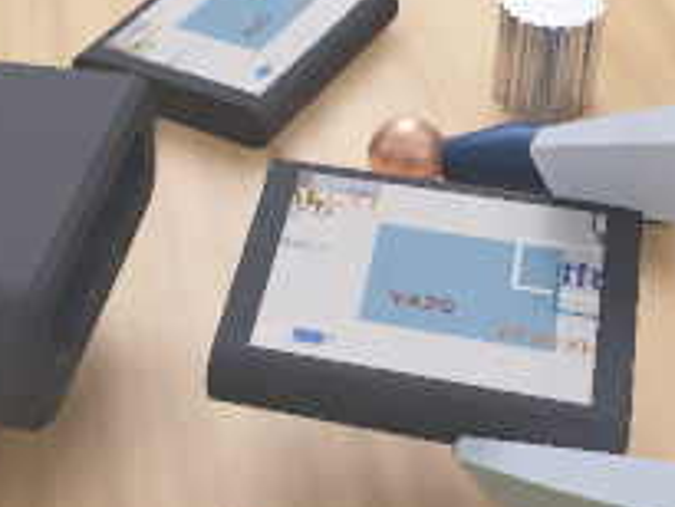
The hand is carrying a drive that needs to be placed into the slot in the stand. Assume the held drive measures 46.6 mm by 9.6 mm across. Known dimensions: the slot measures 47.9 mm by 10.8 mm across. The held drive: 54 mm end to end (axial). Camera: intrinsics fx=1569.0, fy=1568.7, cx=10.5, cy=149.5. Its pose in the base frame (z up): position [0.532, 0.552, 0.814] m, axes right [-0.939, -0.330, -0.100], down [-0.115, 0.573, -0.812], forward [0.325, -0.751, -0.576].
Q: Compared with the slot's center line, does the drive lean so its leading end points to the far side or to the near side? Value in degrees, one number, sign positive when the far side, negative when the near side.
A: -1.0

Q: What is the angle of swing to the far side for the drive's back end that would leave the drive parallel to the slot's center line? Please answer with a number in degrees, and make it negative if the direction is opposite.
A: -1.0

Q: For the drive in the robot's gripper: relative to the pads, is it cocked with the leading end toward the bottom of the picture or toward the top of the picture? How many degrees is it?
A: Down, 5.4 deg

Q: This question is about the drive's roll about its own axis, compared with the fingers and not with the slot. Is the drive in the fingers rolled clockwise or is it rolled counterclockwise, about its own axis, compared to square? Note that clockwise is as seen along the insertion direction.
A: Clockwise

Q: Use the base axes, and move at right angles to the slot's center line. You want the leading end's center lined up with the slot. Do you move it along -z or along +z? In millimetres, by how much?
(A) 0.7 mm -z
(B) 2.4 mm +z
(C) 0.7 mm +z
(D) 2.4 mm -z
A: B

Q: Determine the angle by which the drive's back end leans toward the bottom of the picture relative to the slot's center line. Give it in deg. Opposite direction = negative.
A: 1.2

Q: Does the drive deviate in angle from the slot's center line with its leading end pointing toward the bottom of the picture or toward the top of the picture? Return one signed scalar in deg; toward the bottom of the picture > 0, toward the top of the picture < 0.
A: -1.2

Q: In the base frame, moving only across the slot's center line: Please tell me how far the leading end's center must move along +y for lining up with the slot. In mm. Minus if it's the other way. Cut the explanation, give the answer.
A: 0.0

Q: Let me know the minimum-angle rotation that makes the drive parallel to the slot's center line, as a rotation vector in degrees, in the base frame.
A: [0, 2, 0]

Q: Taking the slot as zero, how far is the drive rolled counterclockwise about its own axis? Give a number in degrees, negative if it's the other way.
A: 4.2

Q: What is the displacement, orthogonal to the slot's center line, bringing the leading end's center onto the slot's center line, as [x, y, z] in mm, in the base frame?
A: [0.0, 0.0, 2.4]

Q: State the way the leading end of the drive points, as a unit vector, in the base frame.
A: [1.00, 0.00, 0.03]

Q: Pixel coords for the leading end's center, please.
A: (242, 271)

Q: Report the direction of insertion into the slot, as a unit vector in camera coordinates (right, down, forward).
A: [-0.94, -0.11, 0.32]

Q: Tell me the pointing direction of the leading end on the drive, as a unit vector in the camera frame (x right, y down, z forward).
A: [-0.94, -0.14, 0.31]

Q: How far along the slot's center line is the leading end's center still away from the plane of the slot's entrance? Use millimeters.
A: 21.5 mm

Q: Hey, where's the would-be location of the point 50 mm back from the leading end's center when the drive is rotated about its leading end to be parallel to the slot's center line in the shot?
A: (601, 322)

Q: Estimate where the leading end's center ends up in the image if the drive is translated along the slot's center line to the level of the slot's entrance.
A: (103, 251)

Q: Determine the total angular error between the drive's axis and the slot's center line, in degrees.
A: 1.6 deg
